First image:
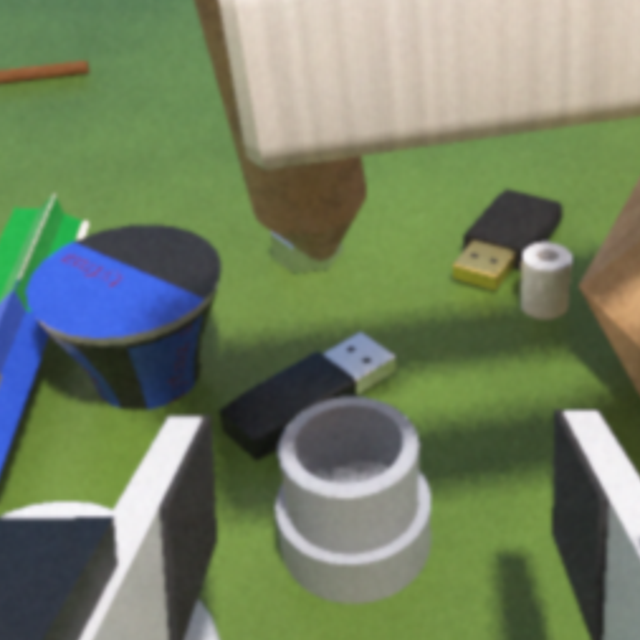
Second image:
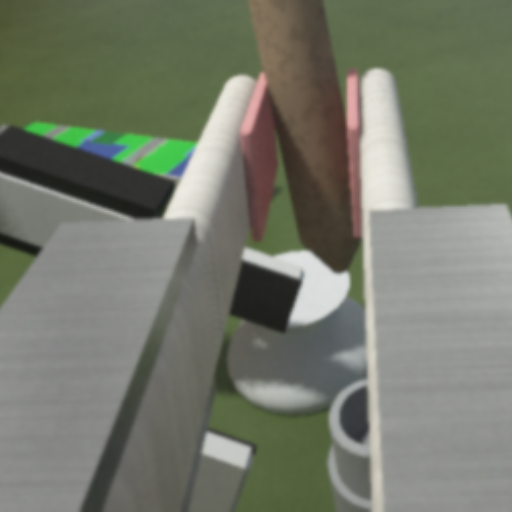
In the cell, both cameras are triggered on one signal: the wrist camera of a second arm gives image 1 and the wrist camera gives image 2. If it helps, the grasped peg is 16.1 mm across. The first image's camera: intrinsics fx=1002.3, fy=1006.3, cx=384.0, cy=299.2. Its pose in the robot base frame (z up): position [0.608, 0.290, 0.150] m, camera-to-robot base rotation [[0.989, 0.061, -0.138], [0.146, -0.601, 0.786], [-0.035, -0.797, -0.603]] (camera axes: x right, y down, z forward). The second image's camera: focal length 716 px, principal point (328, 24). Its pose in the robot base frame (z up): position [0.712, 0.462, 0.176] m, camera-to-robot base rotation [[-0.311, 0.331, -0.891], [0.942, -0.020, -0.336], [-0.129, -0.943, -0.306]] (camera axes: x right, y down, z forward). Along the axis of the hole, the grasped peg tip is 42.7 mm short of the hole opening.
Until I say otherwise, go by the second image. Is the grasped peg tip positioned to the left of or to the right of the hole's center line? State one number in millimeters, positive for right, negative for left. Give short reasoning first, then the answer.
Leading end at (340, 269), hole at (376, 413)
Gap along the axis ≈ 42.7 mm
Pushed straight in, it lands at (361, 408)
Its miss has a component of 13.9 px left
Scale that way ≈ 3.94 px/mm
Offset = 13.9 / 3.94 = 3.5 mm
So: -3.5
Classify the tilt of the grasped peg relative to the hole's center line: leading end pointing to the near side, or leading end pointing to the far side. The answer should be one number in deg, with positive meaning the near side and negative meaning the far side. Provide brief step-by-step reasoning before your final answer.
Leading end at (340, 269)
50 mm back along its center line: (299, 69)
If it were straight, that would be at (312, 75)
The difference has a component of 9.8 px to the far side
At about 1.65 px/mm, that's 9.8 / 1.65 = 5.9 mm
Its upper end leans asin(5.9 / 50) = 7° that way, so its leading end points to the near side
So: 7
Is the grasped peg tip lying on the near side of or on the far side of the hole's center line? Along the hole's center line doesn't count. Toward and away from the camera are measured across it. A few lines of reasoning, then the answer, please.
The second image: leading end at (340, 269), hole at (376, 413)
The first image: leading end at (322, 252), hole at (348, 442)
Let g be the gap along the axis, d the offset away from the second image's camera, and s the offset to the right in the second image
s ≈ -3.5 mm
In the second image it looks 30.9 mm out along the axis: 0.69 g + 0.73 d + 0.01 s = 30.9
In the first image it looks -1.6 mm across the axis (right is positive): -0.99 d - 0.15 s = -1.6
Solving: g = 42.6 mm, d = 2.1 mm
So: Far side
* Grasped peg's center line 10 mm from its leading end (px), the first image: (309, 196)
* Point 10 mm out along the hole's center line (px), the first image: (345, 400)
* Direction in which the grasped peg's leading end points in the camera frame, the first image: [0.14, 0.74, 0.66]
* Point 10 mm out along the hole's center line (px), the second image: (371, 382)
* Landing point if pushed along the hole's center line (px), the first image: (340, 459)
